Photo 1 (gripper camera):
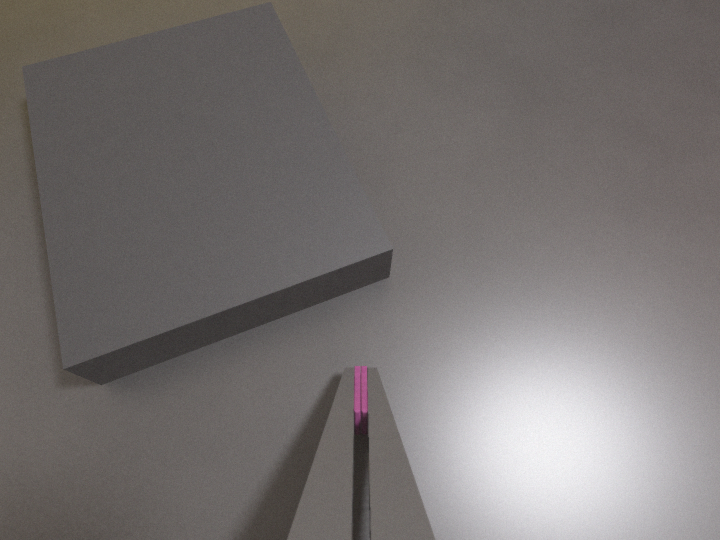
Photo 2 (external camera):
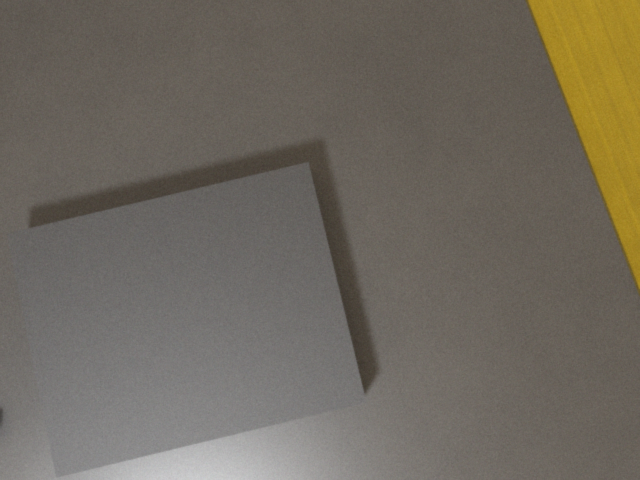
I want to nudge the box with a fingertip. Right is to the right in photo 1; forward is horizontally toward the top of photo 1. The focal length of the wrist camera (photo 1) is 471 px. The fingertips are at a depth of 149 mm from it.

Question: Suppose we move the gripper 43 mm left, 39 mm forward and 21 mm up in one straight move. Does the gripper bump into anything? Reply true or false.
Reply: true

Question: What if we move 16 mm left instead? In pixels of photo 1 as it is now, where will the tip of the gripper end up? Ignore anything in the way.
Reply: (309, 376)
